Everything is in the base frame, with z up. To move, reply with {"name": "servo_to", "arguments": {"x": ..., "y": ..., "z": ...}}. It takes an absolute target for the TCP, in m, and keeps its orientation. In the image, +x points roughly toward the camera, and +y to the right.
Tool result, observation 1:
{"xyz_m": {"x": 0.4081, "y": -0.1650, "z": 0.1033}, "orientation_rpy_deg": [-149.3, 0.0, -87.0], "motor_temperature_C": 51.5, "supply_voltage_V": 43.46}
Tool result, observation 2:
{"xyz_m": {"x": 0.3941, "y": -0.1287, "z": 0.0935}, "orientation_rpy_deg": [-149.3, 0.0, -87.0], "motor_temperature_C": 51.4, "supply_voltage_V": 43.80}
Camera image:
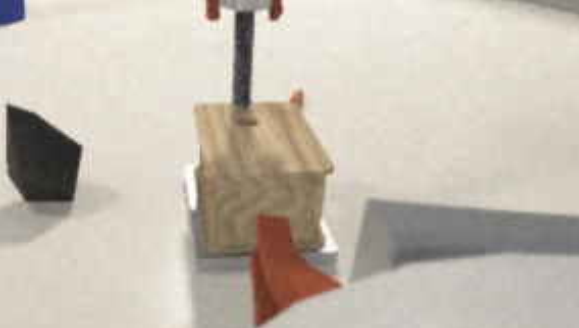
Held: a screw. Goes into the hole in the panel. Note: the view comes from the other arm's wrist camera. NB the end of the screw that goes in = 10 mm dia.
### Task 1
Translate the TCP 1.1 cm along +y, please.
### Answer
{"name": "servo_to", "arguments": {"x": 0.3941, "y": -0.1177, "z": 0.0935}}
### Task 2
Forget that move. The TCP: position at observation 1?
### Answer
{"x": 0.4081, "y": -0.1650, "z": 0.1033}
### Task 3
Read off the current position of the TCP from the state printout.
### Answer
{"x": 0.3941, "y": -0.1287, "z": 0.0935}
